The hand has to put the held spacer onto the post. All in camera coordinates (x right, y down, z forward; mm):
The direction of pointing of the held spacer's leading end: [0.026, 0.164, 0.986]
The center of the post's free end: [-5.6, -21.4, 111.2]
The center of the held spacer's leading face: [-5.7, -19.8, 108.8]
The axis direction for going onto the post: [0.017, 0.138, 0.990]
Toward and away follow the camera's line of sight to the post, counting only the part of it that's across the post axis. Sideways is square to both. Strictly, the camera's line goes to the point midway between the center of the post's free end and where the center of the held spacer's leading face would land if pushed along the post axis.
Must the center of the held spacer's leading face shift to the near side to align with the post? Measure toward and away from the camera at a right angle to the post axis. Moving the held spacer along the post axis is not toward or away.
no

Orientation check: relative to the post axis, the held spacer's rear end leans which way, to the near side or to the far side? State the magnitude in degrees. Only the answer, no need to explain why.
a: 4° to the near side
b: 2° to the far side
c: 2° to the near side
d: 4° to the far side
b

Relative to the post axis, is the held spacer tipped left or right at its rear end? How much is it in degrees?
0°

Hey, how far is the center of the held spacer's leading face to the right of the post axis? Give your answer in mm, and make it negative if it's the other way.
-0.4
